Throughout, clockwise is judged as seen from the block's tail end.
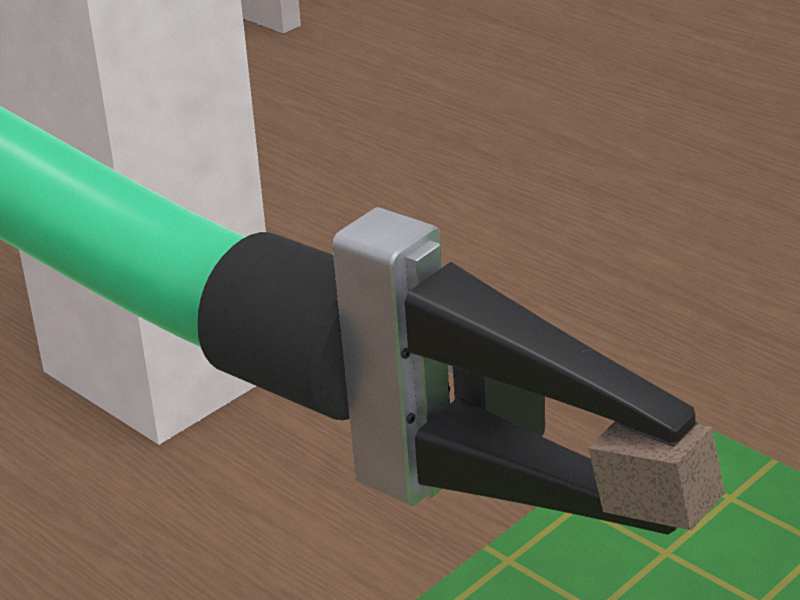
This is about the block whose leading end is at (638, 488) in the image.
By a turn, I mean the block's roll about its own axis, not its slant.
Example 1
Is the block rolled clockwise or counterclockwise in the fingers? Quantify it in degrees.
clockwise, 12°
